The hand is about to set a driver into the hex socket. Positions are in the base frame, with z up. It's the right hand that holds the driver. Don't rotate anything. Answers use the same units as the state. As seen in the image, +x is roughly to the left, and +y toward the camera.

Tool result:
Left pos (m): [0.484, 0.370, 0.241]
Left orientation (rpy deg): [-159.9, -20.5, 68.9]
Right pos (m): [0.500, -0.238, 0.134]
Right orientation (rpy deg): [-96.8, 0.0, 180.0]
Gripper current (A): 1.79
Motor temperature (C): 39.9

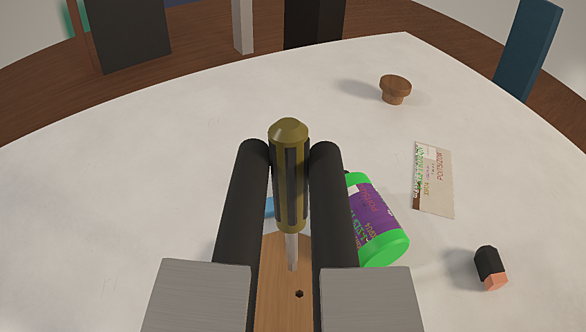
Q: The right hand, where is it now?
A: [0.500, -0.238, 0.134]
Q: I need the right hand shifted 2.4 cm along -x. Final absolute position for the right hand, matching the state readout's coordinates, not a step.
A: [0.476, -0.238, 0.134]
